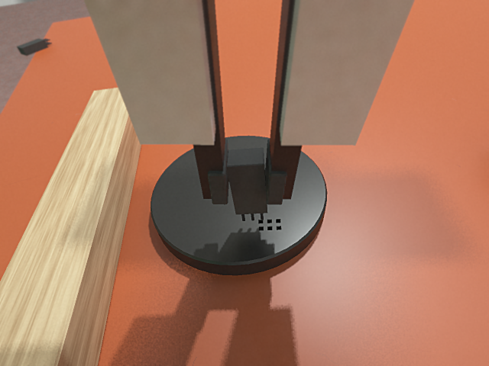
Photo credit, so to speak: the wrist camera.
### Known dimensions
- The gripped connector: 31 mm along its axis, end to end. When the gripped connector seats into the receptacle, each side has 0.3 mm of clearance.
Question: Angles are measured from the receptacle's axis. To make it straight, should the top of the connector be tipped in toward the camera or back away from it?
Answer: It should be tipped 2 degrees back away from the camera.
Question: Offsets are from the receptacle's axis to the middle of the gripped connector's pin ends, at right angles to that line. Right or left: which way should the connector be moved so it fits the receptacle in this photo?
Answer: right
